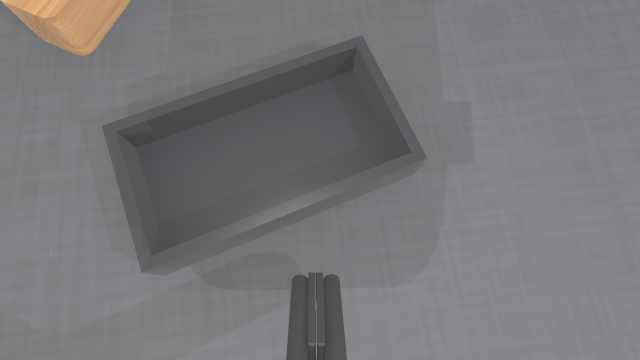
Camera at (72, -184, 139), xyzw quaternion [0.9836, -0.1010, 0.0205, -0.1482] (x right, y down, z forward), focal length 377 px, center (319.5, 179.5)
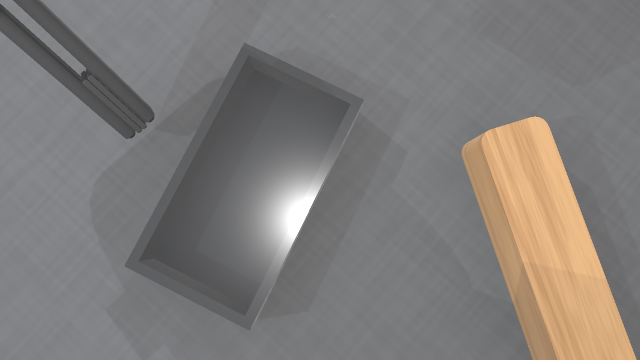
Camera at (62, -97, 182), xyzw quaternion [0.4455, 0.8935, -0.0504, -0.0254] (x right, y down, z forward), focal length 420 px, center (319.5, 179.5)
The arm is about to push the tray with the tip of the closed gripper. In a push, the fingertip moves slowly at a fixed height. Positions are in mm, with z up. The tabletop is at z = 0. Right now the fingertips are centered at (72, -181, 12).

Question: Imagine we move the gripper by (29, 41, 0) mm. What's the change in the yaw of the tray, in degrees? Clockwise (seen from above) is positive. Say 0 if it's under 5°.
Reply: -16
